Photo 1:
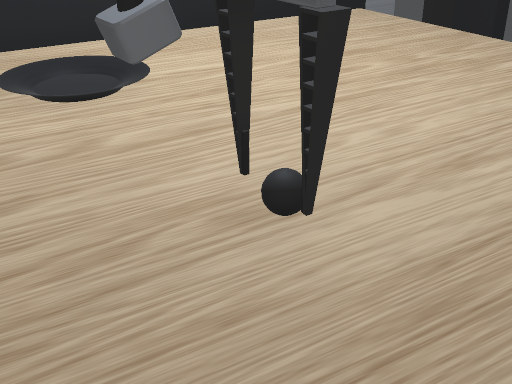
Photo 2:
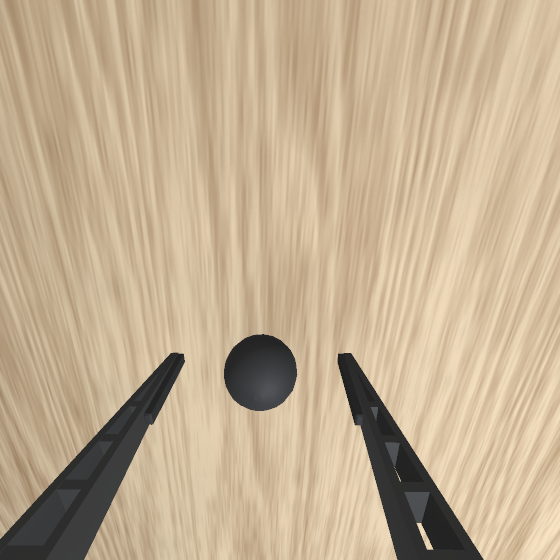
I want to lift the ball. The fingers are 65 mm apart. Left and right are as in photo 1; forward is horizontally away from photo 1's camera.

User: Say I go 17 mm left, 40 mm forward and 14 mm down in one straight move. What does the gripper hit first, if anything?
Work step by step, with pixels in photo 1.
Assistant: Path of the gripper's tip: [273, 192] to [249, 184]
Height above the table: 18 mm to 4 mm
After 18 mm, a finger hits the ball at [294, 200].
Answer: The ball
